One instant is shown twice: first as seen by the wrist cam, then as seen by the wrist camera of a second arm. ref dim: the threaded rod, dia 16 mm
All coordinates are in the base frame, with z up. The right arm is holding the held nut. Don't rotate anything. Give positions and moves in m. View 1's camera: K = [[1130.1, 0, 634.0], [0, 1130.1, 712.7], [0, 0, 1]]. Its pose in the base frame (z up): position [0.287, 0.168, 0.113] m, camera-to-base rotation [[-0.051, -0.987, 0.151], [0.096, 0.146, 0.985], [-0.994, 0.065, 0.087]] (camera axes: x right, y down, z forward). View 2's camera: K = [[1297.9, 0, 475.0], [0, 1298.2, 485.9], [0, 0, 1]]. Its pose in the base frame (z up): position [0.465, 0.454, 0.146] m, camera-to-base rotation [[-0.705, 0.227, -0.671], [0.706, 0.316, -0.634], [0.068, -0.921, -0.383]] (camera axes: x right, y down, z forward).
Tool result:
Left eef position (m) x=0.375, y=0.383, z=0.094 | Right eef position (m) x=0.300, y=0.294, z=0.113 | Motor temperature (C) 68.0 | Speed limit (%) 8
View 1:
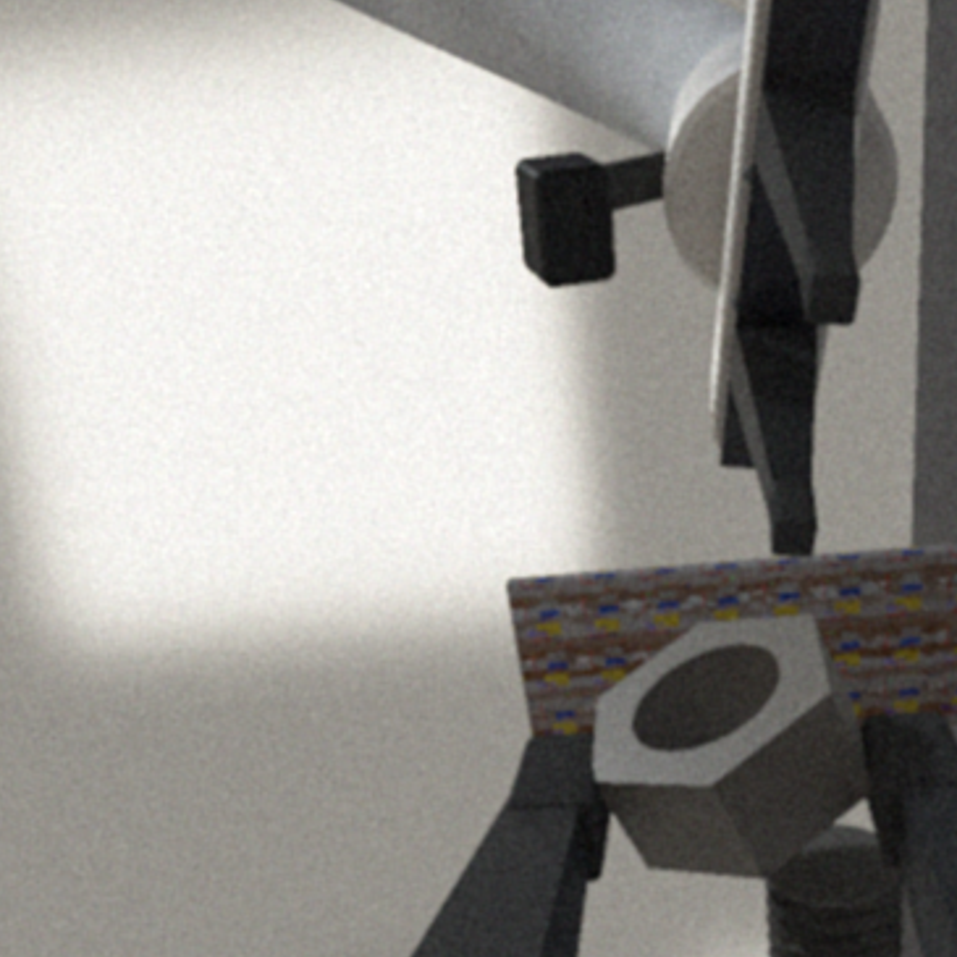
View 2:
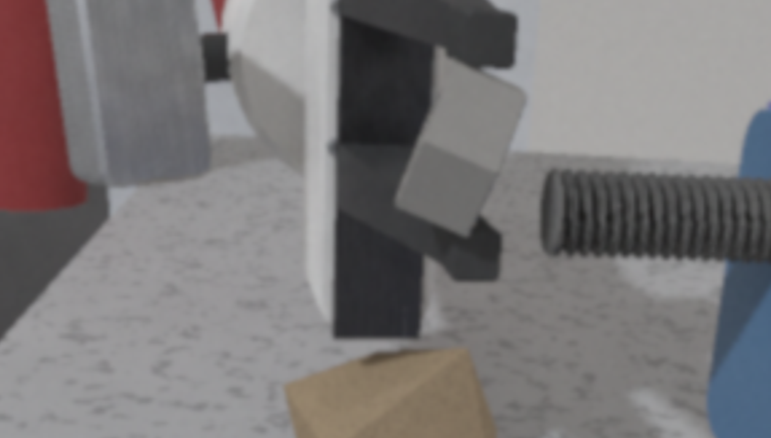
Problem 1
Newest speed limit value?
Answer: 8%
